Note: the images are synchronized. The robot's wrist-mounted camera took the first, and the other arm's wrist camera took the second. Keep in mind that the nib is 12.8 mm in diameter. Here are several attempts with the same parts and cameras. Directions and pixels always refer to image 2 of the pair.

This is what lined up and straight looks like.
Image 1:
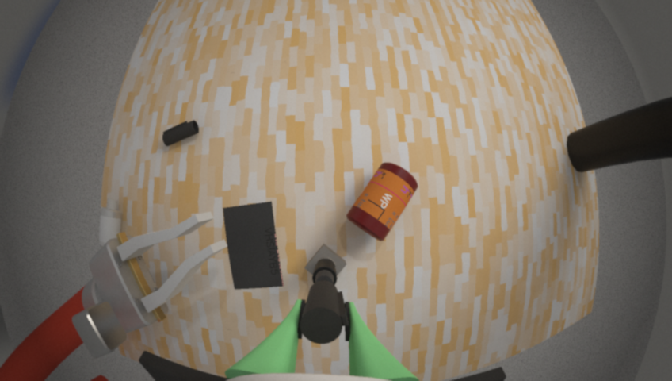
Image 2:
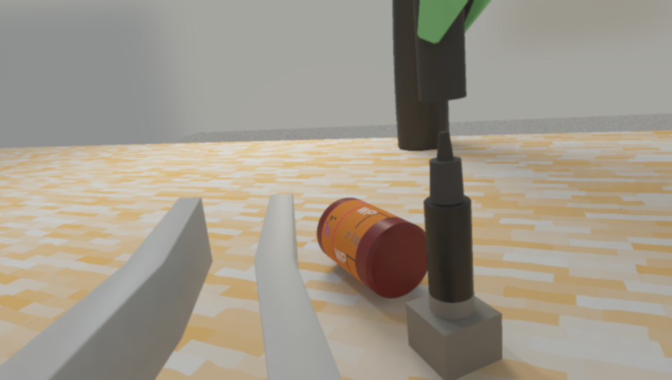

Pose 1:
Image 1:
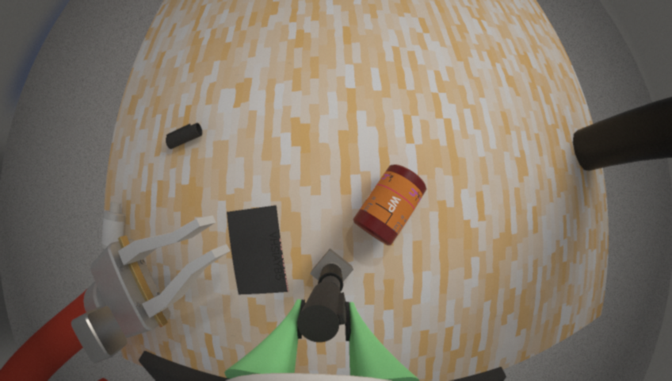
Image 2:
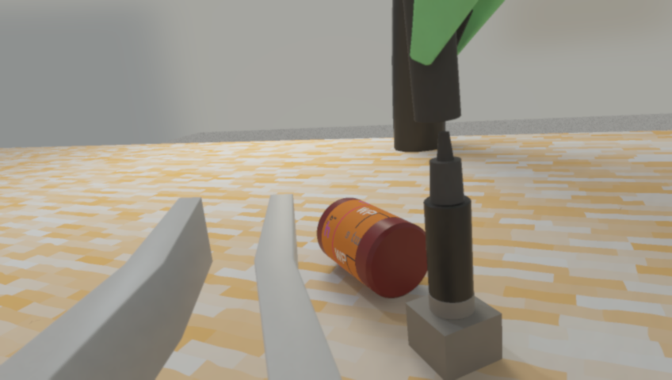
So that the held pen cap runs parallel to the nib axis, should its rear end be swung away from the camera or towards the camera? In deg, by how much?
away, 2 degrees
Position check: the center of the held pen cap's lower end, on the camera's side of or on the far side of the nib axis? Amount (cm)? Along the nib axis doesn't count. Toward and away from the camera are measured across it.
camera's side, 0.12 cm
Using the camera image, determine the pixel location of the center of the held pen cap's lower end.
(437, 118)
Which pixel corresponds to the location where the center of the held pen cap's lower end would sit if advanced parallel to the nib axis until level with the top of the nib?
(438, 132)

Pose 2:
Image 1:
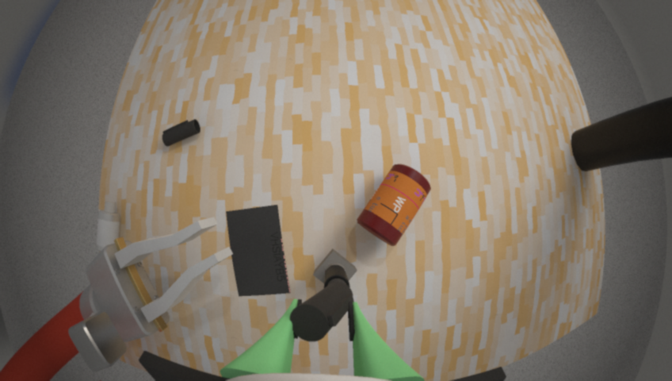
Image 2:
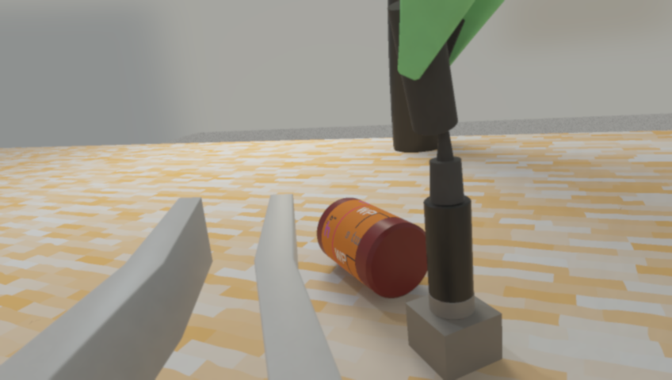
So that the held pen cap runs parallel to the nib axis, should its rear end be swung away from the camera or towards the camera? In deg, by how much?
away, 17 degrees
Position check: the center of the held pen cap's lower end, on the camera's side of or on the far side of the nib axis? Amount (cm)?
far side, 0.09 cm
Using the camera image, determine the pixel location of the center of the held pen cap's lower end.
(435, 124)
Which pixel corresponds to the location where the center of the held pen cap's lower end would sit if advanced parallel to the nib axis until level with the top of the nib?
(435, 132)

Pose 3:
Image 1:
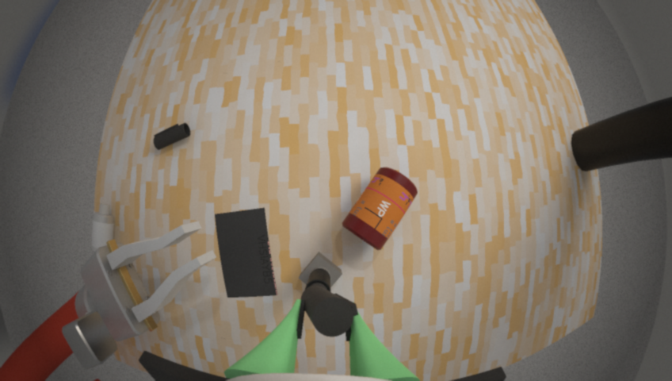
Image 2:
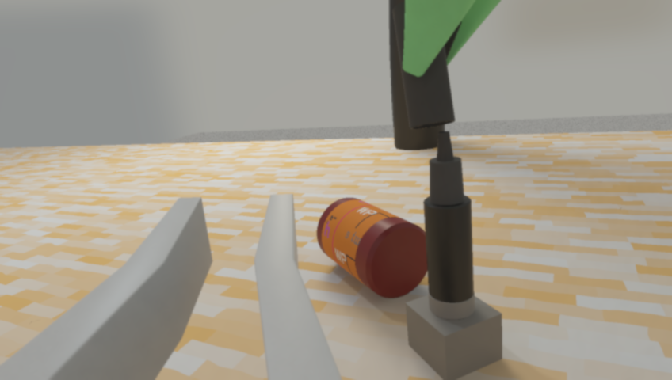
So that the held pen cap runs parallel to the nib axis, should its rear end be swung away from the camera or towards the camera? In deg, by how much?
towards, 14 degrees
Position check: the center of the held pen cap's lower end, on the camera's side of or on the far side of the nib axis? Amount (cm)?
far side, 0.11 cm
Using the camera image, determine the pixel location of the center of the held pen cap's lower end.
(432, 125)
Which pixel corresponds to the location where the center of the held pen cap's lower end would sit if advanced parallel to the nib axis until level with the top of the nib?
(432, 132)
